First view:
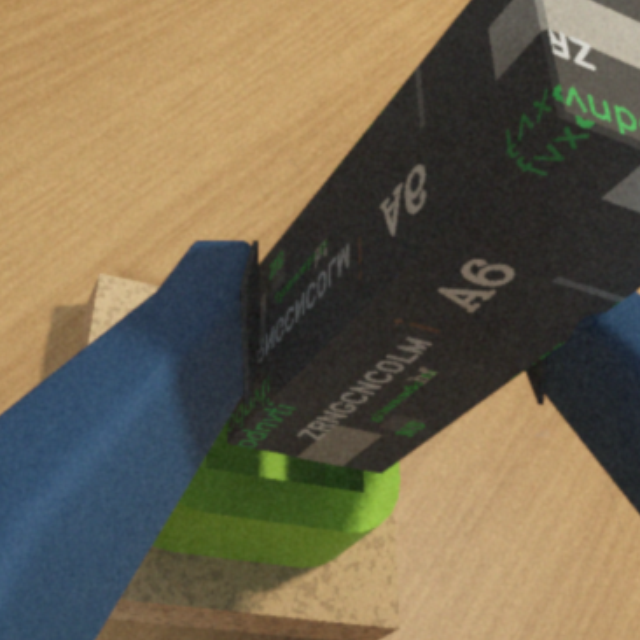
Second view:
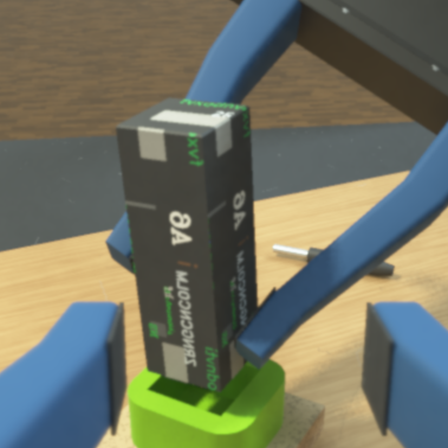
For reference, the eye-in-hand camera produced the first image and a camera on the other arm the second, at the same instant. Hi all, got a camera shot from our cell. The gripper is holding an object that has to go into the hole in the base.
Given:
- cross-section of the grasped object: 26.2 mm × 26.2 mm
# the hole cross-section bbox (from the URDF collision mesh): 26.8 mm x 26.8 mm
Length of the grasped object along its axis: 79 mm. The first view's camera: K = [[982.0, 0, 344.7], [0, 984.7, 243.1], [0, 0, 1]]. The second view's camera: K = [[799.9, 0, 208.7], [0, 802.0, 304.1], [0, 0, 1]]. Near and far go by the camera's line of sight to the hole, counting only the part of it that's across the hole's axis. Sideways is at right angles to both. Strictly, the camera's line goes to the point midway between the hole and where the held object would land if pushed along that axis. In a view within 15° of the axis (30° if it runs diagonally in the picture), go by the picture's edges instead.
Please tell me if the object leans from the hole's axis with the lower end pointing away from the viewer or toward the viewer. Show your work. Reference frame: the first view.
If it were straight, the object would be seen about 35° from end-on
It's seen about 37° from end-on
Its top leans 37 - 35 = 2° away from the viewer, so its lower end points toward the viewer
=> Toward
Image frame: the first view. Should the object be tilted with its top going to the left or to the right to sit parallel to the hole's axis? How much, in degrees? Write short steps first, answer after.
Lower end at [305, 383]
50 mm back along its center line: [483, 213]
If it were straight, that would be at [459, 206]
The difference has a component of 22.7 px to the right
At about 8.15 px/mm, that's 22.7 / 8.15 = 2.8 mm
Its top leans asin(2.8 / 50) = 3° that way, so its lower end points to the left
=> 3° left
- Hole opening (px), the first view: [288, 403]
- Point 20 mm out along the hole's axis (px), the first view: [337, 348]
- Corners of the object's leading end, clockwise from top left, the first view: [237, 298], [371, 333], [376, 471], [229, 442]
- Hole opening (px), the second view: [204, 379]
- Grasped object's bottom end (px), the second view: [204, 360]
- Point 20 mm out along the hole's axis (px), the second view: [204, 327]
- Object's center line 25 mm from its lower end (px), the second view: [198, 291]
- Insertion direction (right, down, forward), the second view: [0.01, 0.85, 0.53]
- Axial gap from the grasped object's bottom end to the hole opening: 7.6 mm
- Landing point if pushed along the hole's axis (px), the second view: [204, 379]
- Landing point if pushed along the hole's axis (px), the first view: [288, 403]
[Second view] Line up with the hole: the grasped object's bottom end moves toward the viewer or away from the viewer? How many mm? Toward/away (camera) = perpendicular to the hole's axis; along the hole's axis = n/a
0.0 mm
